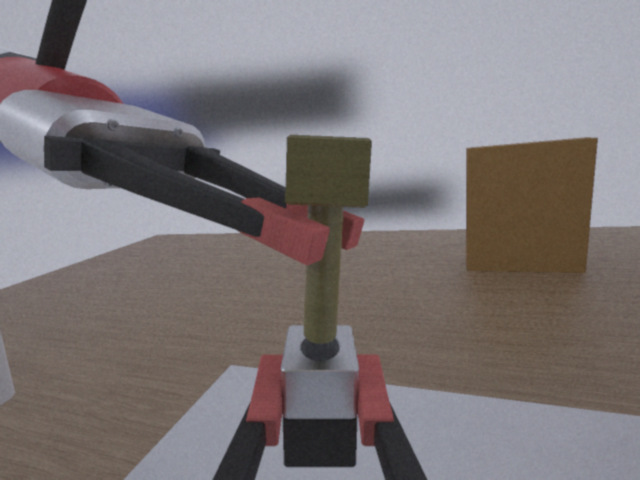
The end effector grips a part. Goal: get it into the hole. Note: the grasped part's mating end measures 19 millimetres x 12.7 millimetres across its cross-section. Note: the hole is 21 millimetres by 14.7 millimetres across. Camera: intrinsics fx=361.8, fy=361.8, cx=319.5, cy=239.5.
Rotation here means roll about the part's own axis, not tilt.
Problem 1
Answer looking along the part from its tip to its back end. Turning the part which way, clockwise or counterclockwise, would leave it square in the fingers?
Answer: Counterclockwise
